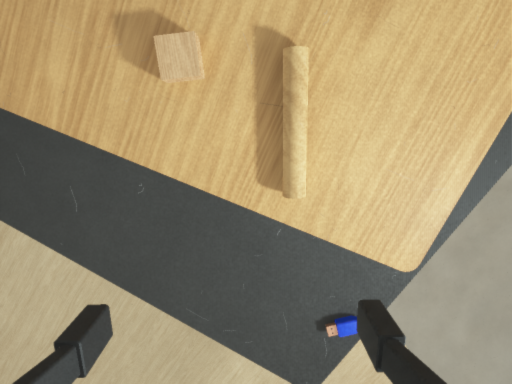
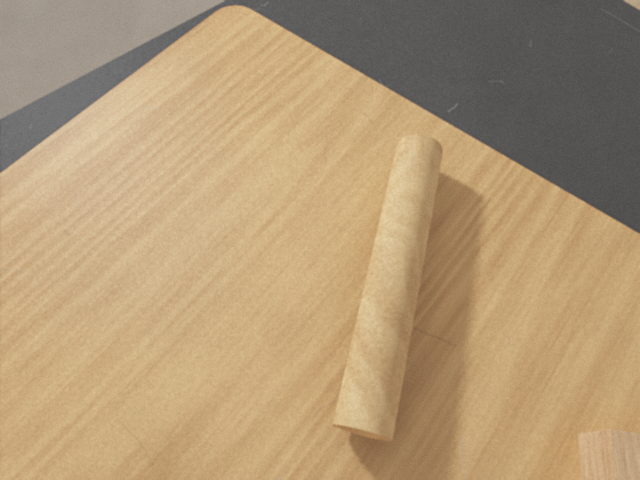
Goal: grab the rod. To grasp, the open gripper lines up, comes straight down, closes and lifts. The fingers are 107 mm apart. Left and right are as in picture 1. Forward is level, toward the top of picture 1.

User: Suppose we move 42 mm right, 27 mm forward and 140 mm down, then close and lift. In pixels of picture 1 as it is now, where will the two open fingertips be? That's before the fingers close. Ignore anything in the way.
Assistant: (230, 187) and (354, 185)

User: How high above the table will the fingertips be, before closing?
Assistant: 10 mm

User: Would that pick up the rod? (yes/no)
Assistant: yes
